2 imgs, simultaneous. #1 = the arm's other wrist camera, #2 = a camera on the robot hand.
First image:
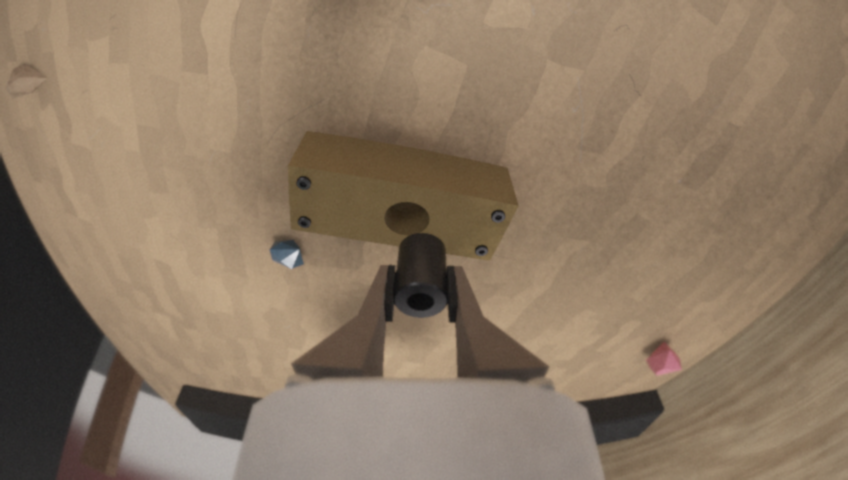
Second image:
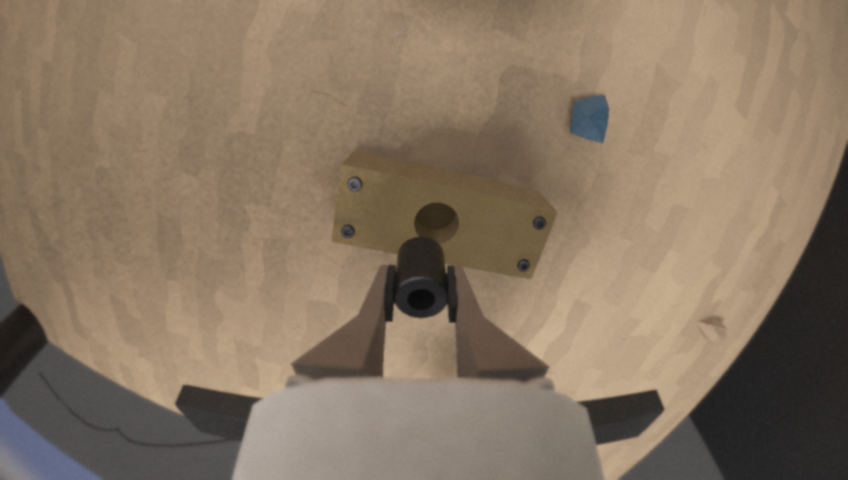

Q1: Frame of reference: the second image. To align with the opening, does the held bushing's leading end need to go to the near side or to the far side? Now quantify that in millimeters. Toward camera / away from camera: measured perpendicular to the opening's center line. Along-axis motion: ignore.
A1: near side, 3 mm
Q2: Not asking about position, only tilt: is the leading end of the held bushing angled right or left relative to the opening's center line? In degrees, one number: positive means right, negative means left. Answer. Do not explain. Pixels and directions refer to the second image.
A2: 0
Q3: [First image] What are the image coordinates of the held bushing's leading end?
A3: (422, 251)
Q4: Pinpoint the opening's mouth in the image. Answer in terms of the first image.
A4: (406, 219)
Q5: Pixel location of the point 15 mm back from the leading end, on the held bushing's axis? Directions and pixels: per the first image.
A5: (420, 288)
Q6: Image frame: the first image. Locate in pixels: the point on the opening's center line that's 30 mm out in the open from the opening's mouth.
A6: (402, 291)
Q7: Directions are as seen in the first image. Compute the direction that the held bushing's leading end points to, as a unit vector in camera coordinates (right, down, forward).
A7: [0.02, -0.65, 0.76]
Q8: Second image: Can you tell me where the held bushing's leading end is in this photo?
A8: (420, 256)
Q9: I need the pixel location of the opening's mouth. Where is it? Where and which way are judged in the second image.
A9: (436, 223)
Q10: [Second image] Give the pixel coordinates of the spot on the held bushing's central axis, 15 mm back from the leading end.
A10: (421, 288)
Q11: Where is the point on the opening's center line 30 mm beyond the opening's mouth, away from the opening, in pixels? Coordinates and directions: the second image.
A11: (441, 267)
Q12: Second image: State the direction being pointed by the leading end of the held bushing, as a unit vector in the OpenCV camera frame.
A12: [-0.01, -0.53, 0.85]
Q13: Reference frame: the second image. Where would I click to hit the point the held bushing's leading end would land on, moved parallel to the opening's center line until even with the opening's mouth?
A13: (420, 232)
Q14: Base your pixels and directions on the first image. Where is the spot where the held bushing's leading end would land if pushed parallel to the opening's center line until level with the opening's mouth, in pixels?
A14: (422, 212)
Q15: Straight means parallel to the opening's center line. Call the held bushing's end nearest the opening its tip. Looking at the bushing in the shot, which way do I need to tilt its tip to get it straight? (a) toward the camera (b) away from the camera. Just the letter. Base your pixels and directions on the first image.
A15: a
